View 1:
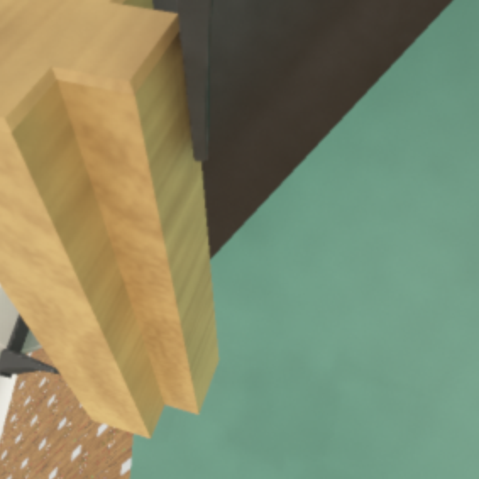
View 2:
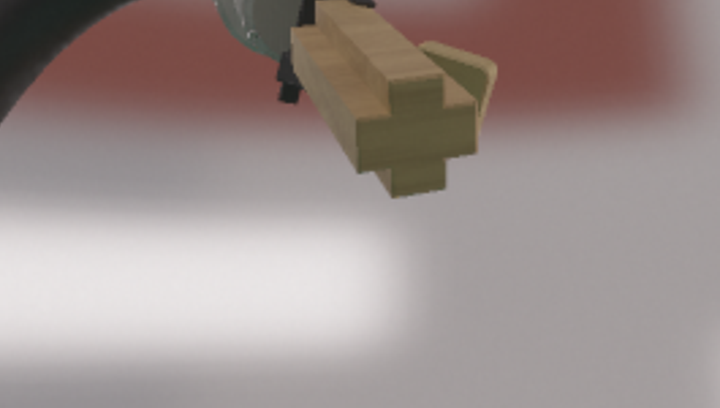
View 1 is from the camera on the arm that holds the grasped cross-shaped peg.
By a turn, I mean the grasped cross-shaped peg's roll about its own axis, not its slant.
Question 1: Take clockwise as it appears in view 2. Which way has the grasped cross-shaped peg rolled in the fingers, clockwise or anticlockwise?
Anticlockwise
